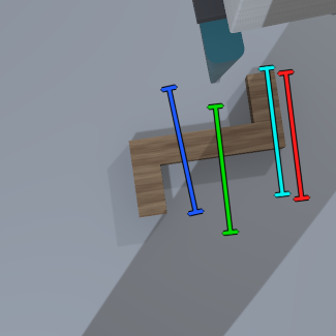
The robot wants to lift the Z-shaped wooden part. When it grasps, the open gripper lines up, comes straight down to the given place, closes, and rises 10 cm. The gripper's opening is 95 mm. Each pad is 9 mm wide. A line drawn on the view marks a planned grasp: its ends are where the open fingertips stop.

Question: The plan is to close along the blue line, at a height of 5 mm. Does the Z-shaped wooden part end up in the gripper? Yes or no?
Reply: Yes
